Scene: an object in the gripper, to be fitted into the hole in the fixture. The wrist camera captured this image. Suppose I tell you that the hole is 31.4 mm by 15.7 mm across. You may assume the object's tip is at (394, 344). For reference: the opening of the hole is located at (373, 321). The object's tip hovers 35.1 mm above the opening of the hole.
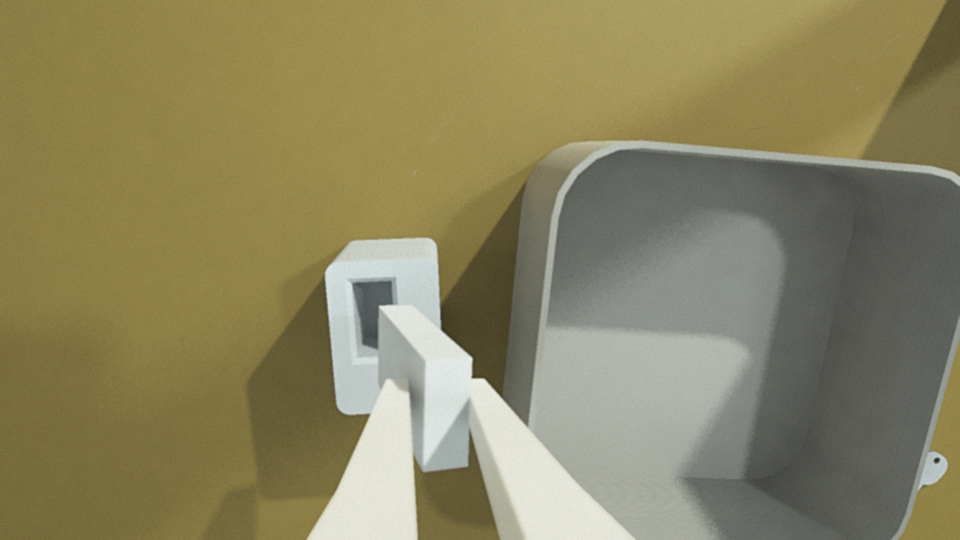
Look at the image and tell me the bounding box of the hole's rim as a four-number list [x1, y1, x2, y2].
[350, 281, 396, 359]

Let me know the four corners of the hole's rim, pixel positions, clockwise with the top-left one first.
(350, 283), (391, 281), (396, 357), (356, 359)

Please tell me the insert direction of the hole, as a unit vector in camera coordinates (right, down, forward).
[-0.07, -0.22, 0.97]

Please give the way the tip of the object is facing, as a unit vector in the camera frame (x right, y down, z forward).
[-0.32, -0.14, 0.94]

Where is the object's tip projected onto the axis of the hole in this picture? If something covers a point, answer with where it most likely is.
(363, 352)

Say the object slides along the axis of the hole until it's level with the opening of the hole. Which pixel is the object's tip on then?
(400, 314)

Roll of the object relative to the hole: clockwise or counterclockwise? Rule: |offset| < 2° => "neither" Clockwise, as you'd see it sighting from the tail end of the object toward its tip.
clockwise

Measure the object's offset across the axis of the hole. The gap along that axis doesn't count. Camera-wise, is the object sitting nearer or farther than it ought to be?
nearer

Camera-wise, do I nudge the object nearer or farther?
farther

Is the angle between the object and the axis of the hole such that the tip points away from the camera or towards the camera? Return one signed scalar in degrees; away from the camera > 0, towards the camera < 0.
+8

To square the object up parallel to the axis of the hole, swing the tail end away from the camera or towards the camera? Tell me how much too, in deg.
away, 8°

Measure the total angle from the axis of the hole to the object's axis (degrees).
15°
